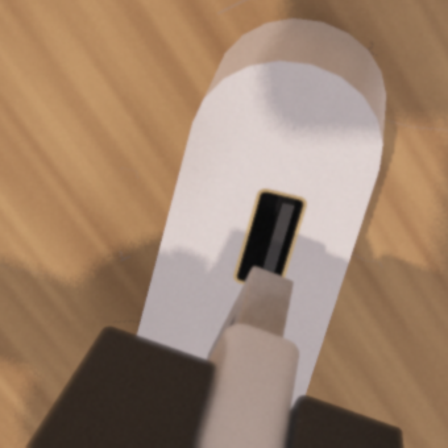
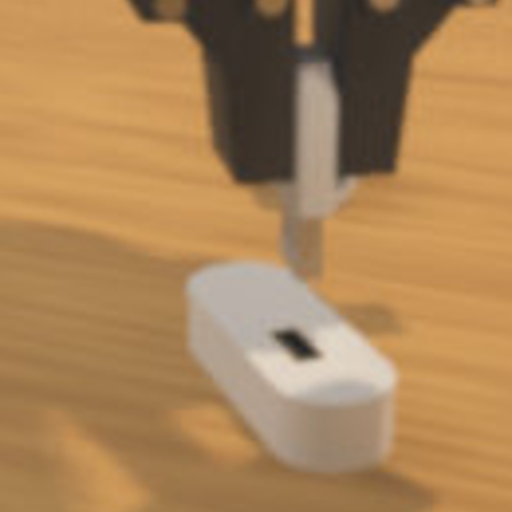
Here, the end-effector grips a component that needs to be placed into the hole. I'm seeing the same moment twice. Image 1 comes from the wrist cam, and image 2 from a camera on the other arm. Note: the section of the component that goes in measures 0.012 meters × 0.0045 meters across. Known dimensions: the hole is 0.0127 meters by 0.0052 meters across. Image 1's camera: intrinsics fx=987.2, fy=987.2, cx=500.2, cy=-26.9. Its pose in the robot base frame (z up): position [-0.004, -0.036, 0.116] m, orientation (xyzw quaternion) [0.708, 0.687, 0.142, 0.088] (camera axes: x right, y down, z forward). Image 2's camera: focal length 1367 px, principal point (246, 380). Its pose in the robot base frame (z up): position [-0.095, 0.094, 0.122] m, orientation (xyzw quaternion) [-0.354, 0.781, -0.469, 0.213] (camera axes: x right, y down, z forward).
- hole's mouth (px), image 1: (269, 240)
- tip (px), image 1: (250, 317)
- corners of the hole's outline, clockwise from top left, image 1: (261, 189), (305, 200), (278, 289), (235, 279)
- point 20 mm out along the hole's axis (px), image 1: (241, 356)
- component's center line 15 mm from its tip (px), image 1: (224, 426)
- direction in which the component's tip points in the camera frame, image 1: [-0.08, -0.32, 0.94]
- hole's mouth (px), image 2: (296, 344)
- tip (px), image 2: (300, 267)
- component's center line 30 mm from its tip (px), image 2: (304, 96)
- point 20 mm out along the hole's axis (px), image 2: (298, 240)
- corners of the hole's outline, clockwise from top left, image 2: (269, 332), (295, 327), (324, 357), (297, 362)
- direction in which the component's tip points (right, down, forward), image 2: [0.00, 0.88, 0.47]
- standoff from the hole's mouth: 15.4 mm
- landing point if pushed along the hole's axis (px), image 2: (299, 347)
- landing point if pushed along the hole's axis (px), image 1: (271, 232)
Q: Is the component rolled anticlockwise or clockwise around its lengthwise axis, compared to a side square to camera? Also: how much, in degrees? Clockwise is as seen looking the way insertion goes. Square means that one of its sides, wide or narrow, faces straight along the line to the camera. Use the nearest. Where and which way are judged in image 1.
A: clockwise, 12 deg
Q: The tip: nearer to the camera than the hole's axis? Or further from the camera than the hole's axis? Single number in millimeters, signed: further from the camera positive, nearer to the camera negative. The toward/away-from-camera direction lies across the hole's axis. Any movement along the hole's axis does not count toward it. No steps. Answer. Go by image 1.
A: -1.1
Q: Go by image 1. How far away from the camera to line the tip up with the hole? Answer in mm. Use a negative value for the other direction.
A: +1.1
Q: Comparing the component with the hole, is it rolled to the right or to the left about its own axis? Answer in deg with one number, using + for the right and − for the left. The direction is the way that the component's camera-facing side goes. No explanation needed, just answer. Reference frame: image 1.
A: +9
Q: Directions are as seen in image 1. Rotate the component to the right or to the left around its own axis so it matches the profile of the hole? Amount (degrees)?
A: left, 9 deg
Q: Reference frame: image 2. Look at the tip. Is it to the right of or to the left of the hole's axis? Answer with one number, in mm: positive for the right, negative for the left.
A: +0.5
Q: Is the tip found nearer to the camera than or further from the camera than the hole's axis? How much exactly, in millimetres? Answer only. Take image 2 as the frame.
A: nearer, 1.0 mm
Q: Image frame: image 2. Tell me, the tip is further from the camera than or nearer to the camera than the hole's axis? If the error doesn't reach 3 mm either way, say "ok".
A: ok
